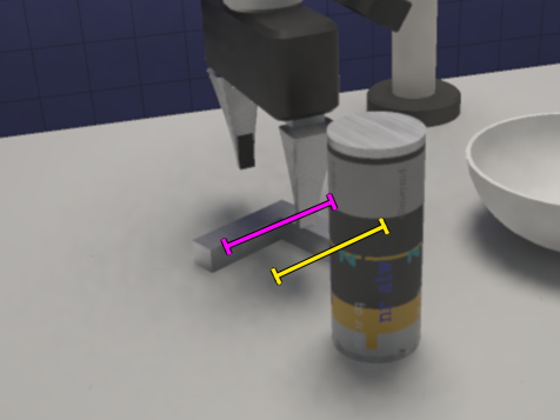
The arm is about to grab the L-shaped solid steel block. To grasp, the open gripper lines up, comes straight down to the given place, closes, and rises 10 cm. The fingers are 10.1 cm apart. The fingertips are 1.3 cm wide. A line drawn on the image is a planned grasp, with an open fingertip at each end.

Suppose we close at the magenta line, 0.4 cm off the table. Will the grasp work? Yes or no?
No
